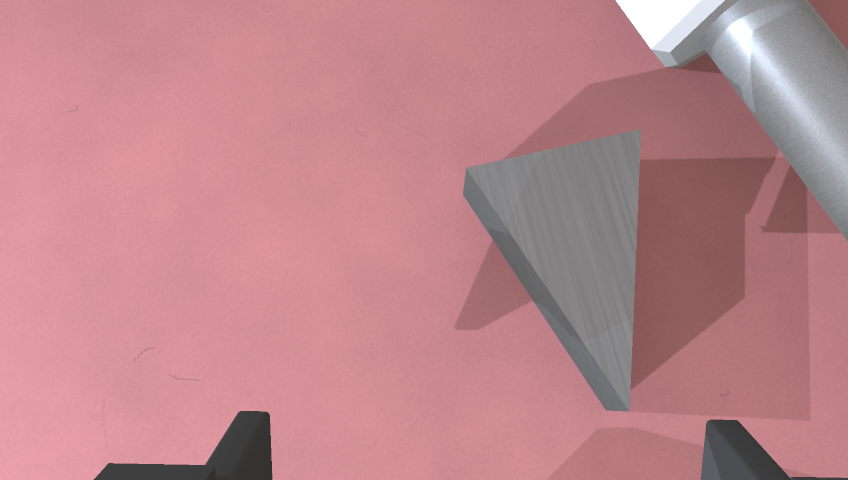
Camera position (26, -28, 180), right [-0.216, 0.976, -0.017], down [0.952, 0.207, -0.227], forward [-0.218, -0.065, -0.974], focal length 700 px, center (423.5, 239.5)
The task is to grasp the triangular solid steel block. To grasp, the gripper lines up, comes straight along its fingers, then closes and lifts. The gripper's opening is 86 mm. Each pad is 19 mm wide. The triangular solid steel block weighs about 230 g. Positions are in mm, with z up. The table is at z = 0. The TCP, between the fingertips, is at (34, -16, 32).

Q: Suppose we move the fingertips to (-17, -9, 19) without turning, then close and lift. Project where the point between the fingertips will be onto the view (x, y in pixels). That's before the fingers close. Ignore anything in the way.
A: (555, 240)

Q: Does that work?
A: No.

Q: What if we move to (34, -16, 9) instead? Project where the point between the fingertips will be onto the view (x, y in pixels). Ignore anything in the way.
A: (478, 449)

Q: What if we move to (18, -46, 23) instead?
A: (363, 351)
